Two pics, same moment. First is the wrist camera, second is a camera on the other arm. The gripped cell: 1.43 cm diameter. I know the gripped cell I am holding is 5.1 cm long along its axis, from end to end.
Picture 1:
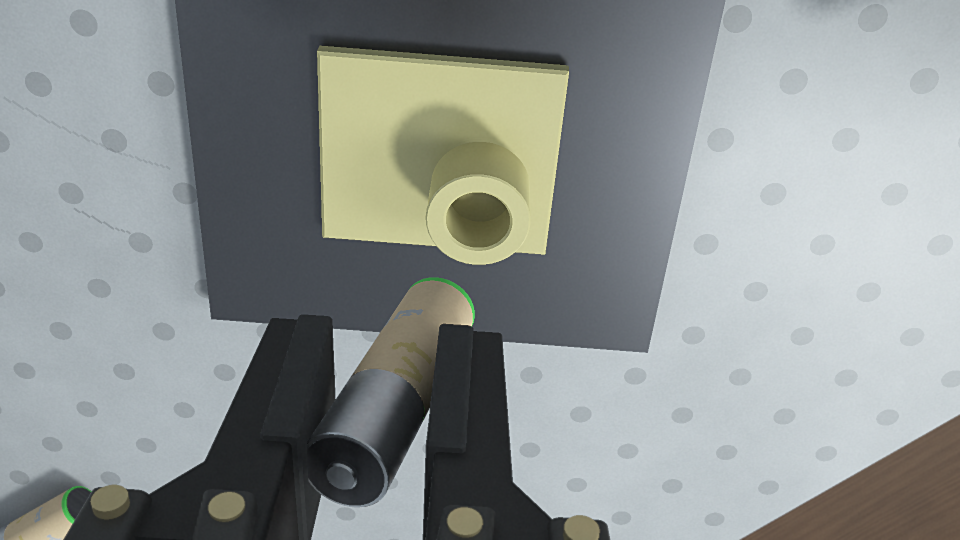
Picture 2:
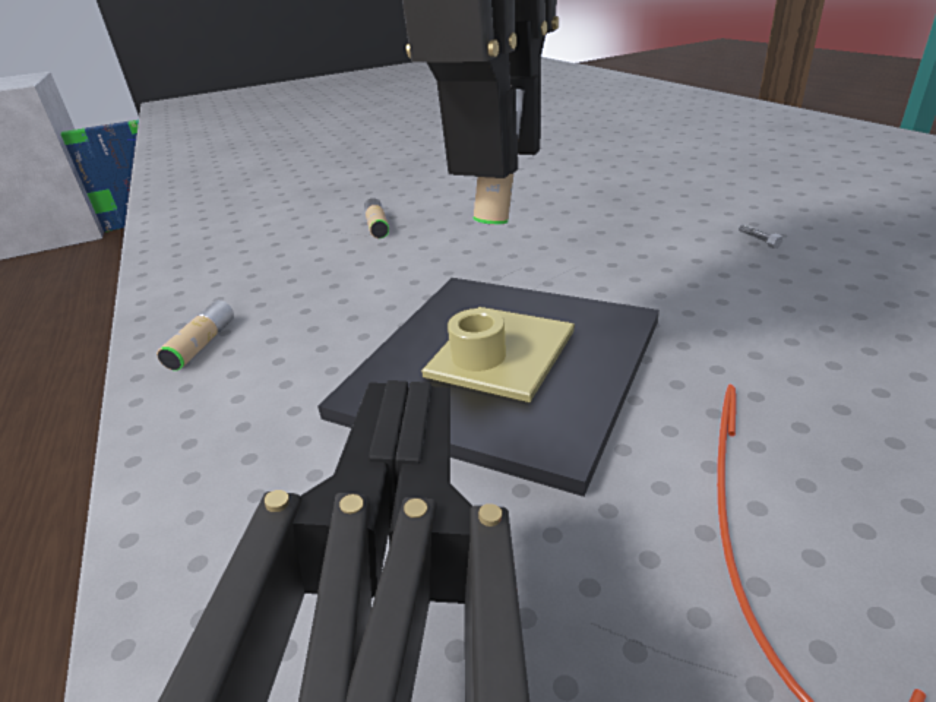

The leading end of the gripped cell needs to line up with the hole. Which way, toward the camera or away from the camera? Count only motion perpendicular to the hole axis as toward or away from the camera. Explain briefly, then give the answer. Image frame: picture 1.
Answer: Picture 1: tip at [440, 308], hole at [477, 221]
Picture 2: tip at [490, 221], hole at [476, 322]
Let g be the gap along the axis, d the offset away from picture 1's camera, and s the offset to the right in picture 1
s ≈ -6.4 mm
In picture 1 it looks 17.5 mm out along the axis: 0.51 g + 0.86 d + 0.02 s = 17.5
In picture 2 it looks 40.6 mm out along the axis: 0.86 g + 0.25 d - 0.45 s = 40.6
Solving: g = 45.8 mm, d = -6.7 mm
Answer: Away
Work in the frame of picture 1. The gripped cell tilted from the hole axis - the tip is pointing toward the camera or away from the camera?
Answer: Away
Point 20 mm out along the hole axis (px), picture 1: [474, 267]
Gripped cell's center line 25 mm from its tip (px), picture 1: [398, 379]
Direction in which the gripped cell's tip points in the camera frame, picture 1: [0.26, -0.46, 0.85]
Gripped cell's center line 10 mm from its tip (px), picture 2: [493, 196]
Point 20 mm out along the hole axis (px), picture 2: [472, 282]
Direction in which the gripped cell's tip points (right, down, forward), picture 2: [-0.09, 0.91, 0.41]
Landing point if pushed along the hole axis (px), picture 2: [496, 318]
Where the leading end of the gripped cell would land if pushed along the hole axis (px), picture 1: [453, 193]
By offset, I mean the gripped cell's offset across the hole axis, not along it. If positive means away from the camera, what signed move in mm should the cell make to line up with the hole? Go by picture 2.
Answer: -2.4 mm
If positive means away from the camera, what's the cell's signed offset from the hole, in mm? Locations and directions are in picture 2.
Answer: +2.4 mm
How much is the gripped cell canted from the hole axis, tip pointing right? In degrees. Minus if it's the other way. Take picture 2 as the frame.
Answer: -10
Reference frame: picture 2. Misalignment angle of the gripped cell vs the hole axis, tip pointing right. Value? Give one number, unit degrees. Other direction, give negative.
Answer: -10
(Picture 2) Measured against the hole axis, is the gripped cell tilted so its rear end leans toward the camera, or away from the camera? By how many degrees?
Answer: 10° away
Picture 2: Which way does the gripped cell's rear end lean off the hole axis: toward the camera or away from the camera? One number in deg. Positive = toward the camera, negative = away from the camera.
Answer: -10
